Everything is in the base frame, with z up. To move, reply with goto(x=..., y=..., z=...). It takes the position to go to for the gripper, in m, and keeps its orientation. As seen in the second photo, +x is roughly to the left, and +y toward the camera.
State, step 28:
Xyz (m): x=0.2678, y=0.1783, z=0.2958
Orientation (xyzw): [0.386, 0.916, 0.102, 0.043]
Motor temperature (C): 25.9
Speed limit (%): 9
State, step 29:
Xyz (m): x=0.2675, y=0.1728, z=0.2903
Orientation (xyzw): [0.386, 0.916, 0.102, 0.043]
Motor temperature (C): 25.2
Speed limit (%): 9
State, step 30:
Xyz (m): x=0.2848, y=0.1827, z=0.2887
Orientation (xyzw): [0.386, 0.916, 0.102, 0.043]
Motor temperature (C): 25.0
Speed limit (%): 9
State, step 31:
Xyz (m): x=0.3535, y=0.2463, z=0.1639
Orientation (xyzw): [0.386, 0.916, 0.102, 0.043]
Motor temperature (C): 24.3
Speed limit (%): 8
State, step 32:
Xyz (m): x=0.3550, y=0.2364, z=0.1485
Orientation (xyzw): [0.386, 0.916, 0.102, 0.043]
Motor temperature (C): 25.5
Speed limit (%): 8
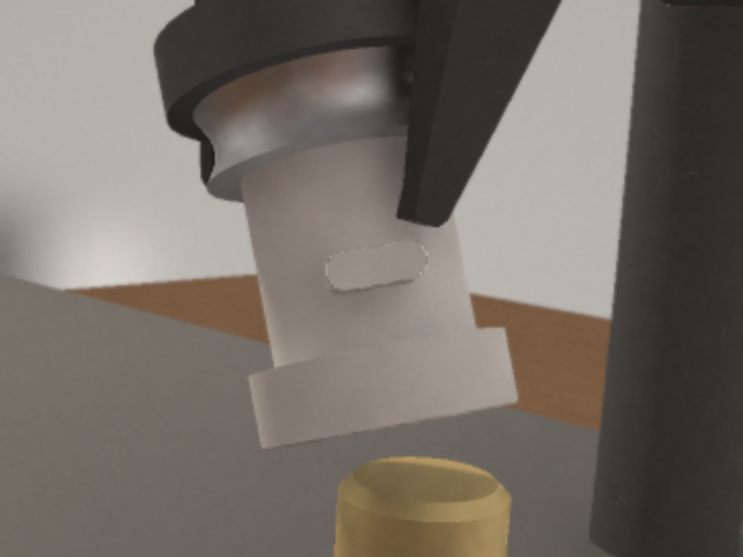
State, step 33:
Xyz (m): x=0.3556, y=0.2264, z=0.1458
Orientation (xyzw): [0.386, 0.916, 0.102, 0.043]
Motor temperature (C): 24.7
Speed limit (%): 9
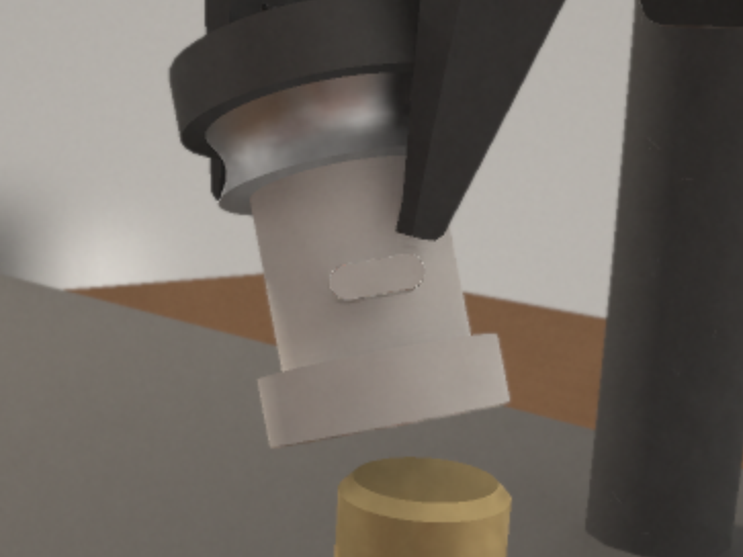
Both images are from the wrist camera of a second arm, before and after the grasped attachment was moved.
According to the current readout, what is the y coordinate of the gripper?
0.2264 m
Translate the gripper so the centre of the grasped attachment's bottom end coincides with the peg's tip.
goto(x=0.3499, y=0.2305, z=0.1396)
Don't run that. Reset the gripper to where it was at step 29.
goto(x=0.2675, y=0.1728, z=0.2903)
